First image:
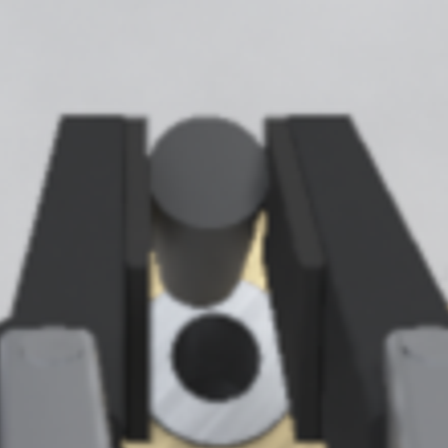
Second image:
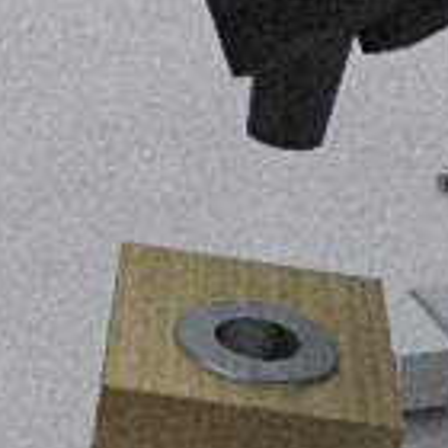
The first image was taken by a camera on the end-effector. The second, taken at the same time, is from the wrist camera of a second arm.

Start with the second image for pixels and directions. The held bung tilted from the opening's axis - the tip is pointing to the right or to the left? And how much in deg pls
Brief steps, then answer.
Tip at [284, 135]
10 mm back along its center line: [299, 59]
If it were straight, that would be at [299, 59]
The difference has a component of 0.0 px to the right
At about 8.23 px/mm, that's 0.0 / 8.23 = 0.0 mm
Its back end leans asin(0.0 / 10) = 0° that way
Final answer: 0°

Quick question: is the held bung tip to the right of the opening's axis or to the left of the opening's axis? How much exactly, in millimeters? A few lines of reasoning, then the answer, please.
Tip at [284, 135], opening at [258, 338]
Gap along the axis ≈ 30.2 mm
Pushed straight in, it lands at [242, 345]
Its miss has a component of 13.6 px to the left
Scale that way ≈ 7.49 px/mm
Offset = 13.6 / 7.49 = 1.8 mm
Final answer: Left, 1.8 mm

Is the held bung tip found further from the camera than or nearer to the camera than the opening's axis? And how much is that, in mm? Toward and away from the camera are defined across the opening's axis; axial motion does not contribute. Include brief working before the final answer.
The second image: tip at [284, 135], opening at [258, 338]
The first image: tip at [199, 267], opening at [215, 356]
Let g be the gap along the axis, d the offset away from the second image's camera, and s the offset to the right in the second image
s ≈ -1.8 mm
In the second image it looks 25.6 mm out along the axis: 0.89 g + 0.46 d = 25.6
In the first image it looks -3.1 mm across the axis (right is positive): 0.64 d + 0.77 s = -3.1
Solving: g = 30.1 mm, d = -2.7 mm
Final answer: Nearer, 2.7 mm
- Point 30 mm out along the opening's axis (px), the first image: [227, 265]
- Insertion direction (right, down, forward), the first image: [0.00, 0.62, 0.79]
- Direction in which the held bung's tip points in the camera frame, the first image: [0.00, 0.62, 0.79]
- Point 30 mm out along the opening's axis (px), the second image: [300, 132]
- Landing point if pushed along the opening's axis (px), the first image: [191, 359]

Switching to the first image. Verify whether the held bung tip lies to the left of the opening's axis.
Yes
